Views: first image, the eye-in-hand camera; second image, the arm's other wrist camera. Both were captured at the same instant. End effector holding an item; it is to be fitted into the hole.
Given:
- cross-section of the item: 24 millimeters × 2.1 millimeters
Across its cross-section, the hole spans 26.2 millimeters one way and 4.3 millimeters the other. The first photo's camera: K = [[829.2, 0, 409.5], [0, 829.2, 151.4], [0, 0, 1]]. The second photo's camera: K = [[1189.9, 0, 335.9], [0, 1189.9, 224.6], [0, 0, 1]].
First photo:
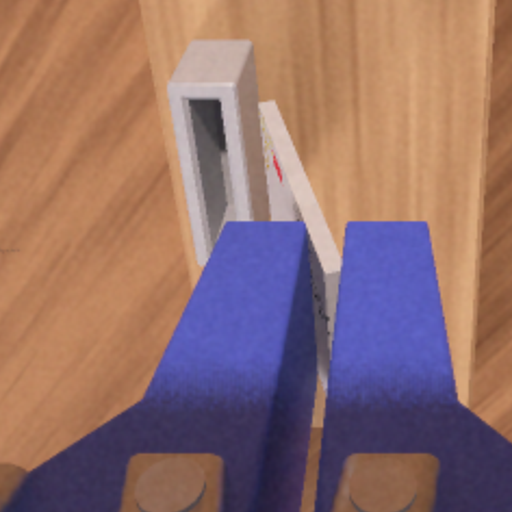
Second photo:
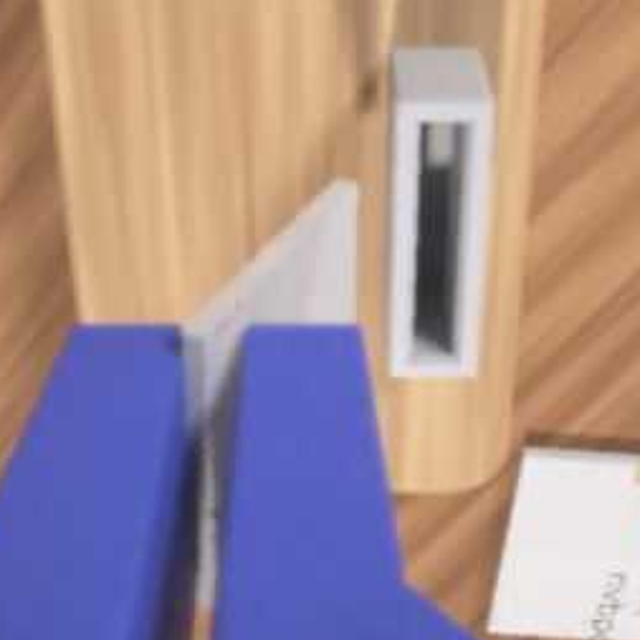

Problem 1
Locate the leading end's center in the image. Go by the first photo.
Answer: (273, 174)
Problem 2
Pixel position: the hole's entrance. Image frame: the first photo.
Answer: (215, 182)
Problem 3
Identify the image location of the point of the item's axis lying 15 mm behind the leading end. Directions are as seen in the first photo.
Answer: (300, 246)
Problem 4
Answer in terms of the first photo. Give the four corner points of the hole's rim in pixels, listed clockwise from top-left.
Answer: (186, 100), (219, 100), (240, 254), (211, 254)
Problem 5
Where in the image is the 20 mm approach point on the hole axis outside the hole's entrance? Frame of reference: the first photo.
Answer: (182, 274)
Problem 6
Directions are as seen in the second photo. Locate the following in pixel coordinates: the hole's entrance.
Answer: (437, 248)
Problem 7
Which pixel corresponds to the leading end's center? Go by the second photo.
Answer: (345, 295)
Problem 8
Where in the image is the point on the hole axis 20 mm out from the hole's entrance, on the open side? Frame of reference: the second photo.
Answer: (456, 366)
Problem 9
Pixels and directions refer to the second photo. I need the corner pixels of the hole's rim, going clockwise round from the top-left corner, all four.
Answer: (420, 124), (466, 124), (453, 359), (411, 359)
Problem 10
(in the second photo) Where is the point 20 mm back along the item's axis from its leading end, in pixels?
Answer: (263, 397)
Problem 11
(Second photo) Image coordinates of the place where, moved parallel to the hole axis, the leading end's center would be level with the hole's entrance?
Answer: (345, 278)
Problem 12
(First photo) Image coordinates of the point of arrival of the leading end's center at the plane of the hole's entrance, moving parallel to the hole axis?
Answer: (277, 161)
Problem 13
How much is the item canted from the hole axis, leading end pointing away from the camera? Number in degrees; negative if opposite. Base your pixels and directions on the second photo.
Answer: +7
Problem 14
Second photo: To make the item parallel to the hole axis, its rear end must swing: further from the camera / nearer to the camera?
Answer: Further
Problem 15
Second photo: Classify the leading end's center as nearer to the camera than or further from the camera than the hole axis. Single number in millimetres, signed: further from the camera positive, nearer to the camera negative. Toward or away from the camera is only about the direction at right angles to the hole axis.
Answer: +2.6
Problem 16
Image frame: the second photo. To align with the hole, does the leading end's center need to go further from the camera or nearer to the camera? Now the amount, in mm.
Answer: 2.6 mm nearer
